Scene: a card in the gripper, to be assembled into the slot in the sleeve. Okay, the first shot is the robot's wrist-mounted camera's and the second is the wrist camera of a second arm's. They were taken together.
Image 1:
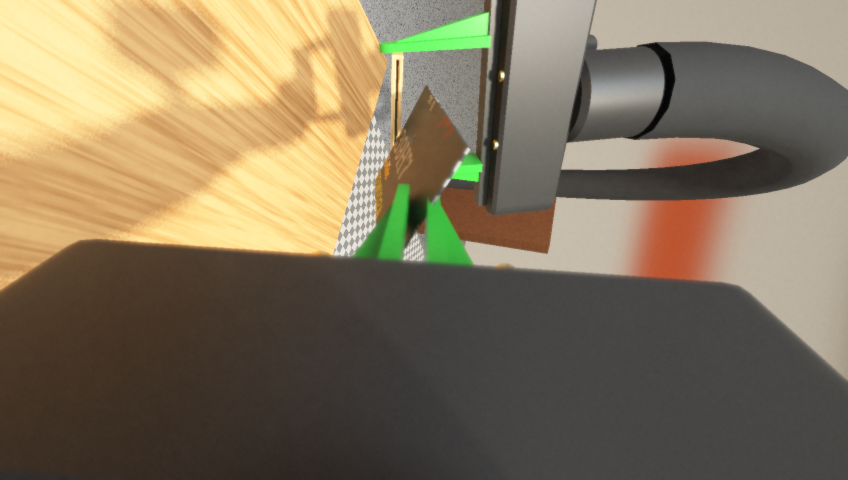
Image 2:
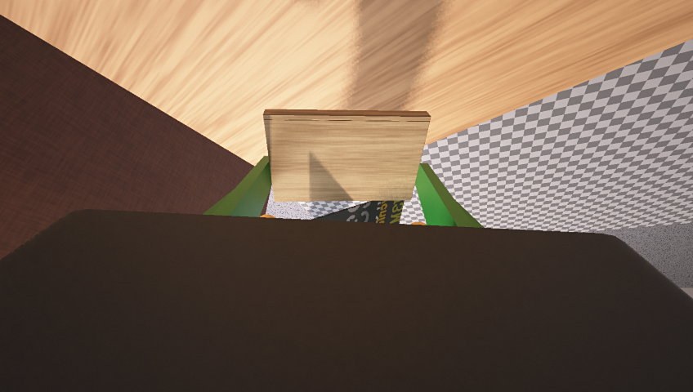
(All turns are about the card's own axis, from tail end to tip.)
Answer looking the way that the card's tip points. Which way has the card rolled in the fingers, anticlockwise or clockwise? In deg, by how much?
Clockwise, 26°
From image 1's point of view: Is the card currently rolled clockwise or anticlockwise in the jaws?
Clockwise
